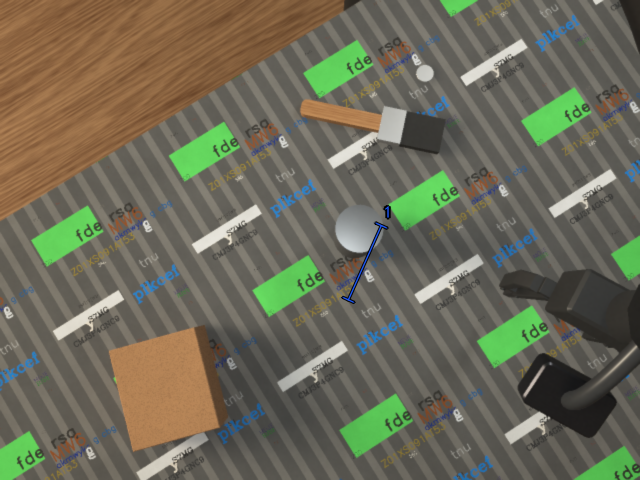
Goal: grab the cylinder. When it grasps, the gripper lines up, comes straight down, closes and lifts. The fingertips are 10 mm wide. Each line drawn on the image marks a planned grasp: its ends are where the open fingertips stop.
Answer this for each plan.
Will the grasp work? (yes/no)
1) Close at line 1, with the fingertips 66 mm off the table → no
